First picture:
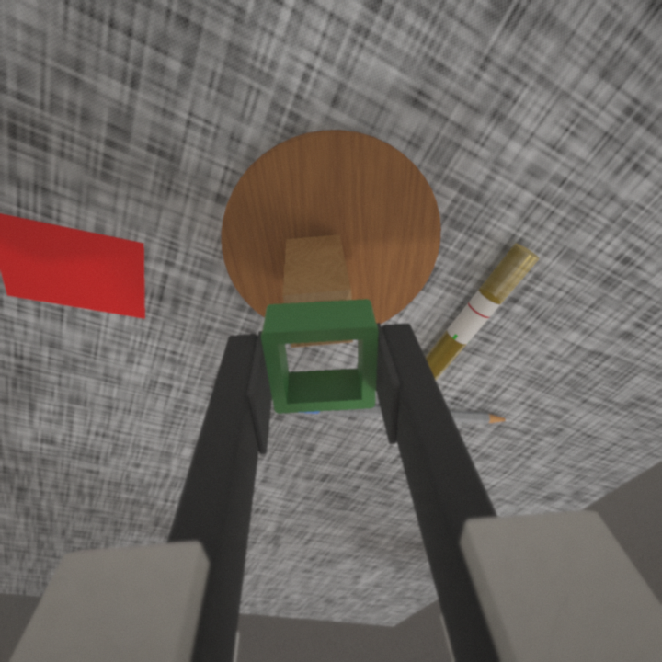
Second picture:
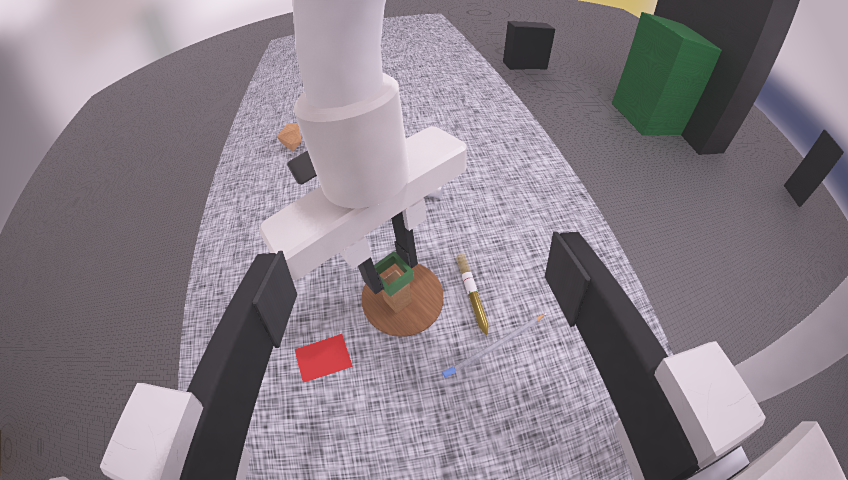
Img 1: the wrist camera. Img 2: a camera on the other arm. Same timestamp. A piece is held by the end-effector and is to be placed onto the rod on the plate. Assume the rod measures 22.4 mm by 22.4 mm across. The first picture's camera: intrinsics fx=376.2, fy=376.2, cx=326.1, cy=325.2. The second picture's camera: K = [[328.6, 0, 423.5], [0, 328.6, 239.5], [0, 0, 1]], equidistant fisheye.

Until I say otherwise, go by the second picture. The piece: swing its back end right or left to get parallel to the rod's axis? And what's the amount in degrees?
2.1 deg right
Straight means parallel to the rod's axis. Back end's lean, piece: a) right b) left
b
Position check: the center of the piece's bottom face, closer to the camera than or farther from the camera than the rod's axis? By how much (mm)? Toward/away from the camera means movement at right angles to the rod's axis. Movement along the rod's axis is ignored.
0 mm
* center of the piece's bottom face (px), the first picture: (321,342)
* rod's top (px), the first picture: (319,323)
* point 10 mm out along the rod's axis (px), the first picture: (321,342)
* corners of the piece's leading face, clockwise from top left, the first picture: (265,304), (371,298), (369,376), (278,381)
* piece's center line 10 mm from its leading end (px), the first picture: (322,363)
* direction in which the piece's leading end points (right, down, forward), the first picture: [-0.03, -0.57, 0.82]
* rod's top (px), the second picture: (394,282)
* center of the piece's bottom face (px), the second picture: (392,277)
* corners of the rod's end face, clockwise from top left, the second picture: (381,281), (395,271), (406,282), (392,293)
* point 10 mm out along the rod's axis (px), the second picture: (393,277)
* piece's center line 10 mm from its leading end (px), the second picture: (391,272)
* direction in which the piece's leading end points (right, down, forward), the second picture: [0.06, 0.58, 0.81]
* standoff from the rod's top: 10 mm
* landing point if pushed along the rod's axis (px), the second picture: (393,282)
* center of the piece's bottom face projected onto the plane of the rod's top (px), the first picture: (319,323)
